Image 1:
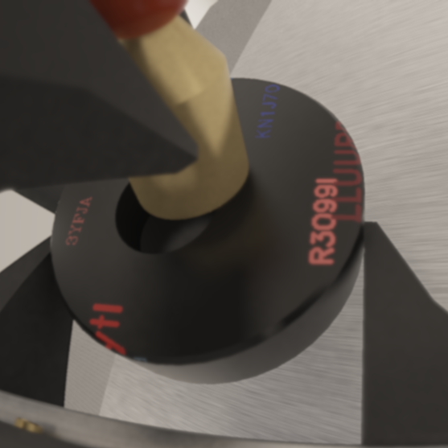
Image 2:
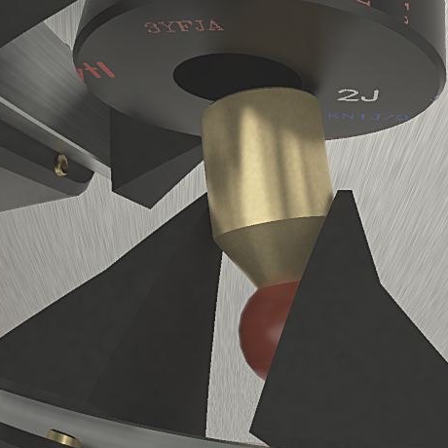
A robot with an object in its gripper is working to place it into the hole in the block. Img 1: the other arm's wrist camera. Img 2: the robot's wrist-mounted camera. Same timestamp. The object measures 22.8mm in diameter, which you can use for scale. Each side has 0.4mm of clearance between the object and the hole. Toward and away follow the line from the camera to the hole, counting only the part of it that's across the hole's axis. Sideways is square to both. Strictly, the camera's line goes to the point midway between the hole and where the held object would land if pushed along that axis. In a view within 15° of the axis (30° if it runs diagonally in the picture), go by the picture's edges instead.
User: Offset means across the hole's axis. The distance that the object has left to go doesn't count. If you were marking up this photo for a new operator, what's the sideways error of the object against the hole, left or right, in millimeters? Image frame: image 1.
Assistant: Right, 7.1 mm
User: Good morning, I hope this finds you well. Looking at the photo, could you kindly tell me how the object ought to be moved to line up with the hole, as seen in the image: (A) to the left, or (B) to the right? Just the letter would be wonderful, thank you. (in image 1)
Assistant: A
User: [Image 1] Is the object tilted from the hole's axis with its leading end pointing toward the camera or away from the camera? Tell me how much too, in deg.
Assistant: Toward, 9°
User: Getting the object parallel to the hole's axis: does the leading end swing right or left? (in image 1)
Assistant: Right
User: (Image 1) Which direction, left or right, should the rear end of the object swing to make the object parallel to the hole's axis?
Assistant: Left
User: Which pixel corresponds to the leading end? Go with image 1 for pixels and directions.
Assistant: (192, 177)
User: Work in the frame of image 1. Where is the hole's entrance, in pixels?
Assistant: (165, 201)
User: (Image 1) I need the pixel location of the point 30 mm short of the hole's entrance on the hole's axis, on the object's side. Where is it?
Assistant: (98, 93)
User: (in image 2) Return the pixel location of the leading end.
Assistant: (259, 111)
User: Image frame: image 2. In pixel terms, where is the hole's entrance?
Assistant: (237, 81)
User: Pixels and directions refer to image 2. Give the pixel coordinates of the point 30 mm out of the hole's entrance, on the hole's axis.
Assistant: (225, 252)
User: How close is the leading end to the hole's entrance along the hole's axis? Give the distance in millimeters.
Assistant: 3.2 mm
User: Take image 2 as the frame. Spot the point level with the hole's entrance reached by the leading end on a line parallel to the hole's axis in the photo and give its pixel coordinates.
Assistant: (260, 94)
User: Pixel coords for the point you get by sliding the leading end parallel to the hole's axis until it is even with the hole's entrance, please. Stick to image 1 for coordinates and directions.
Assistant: (197, 186)
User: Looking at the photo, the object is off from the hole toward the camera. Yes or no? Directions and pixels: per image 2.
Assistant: No
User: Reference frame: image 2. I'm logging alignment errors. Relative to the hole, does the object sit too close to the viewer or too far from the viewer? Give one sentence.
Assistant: It sits too far from the viewer.
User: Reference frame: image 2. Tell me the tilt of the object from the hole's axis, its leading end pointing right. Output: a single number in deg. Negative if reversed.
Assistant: -11
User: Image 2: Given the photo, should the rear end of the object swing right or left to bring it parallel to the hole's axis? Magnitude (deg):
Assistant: Left, 11°
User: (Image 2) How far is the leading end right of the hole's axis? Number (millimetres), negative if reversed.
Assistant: 4.7
